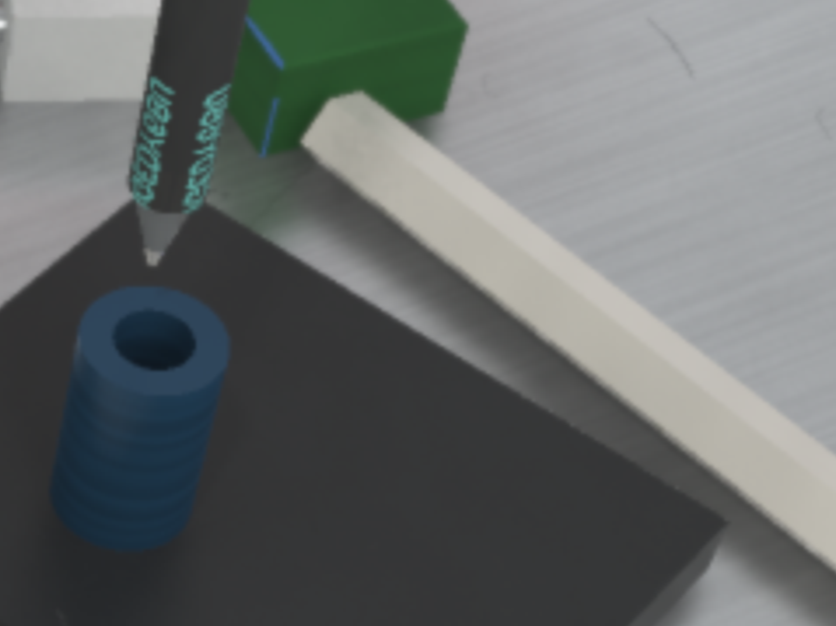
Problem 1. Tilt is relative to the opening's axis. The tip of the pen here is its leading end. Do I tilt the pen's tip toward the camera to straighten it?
Yes.

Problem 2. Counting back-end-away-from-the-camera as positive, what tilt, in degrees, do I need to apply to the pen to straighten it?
4 degrees

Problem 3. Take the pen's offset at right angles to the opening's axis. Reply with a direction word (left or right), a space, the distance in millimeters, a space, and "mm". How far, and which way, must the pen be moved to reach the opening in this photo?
right 2 mm

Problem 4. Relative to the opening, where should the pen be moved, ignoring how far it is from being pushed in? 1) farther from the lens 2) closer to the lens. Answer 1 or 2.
2

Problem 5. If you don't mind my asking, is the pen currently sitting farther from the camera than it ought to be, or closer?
farther

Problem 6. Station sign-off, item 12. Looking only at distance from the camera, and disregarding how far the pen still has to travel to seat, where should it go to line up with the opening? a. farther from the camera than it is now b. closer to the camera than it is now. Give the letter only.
b
